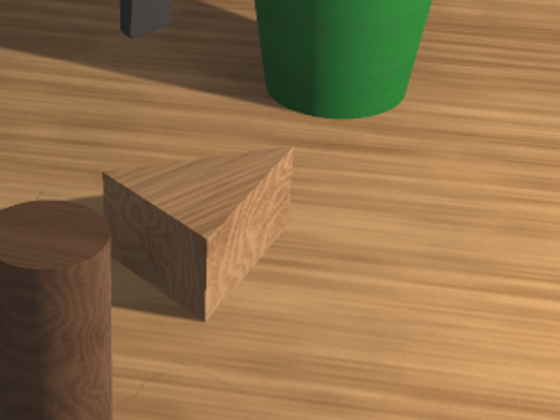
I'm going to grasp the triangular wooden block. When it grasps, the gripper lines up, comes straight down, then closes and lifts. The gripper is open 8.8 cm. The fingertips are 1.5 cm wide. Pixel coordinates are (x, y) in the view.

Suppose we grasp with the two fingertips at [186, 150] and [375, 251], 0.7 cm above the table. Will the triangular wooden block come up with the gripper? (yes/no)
yes
